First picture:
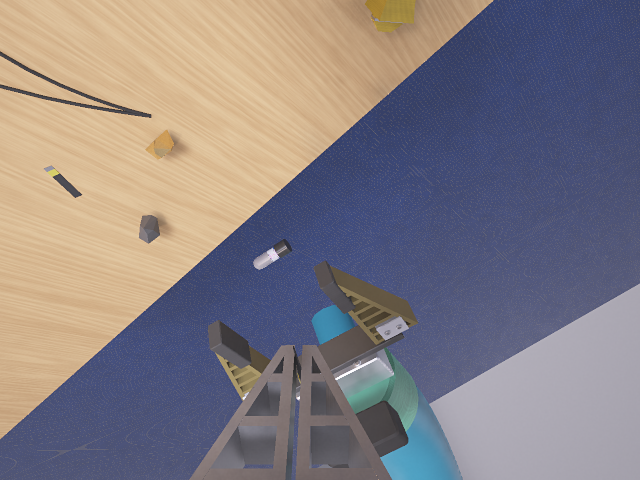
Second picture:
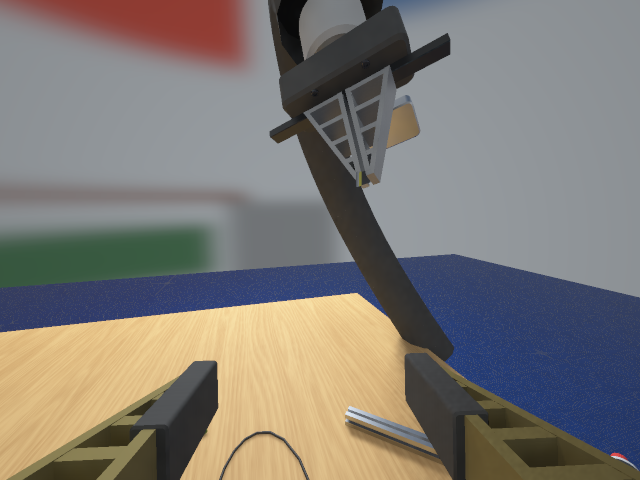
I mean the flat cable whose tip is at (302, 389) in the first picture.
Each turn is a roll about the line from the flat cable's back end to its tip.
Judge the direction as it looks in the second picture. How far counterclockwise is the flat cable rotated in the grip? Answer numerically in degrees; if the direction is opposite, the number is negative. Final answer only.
-20

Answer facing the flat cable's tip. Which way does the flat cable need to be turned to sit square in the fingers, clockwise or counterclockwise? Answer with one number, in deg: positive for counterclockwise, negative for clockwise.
20

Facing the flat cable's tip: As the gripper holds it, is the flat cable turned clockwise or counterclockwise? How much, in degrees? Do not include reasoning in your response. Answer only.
Clockwise, 20 degrees

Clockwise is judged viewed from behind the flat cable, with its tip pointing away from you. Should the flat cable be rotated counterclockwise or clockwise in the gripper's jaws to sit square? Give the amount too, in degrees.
Clockwise, 20 degrees
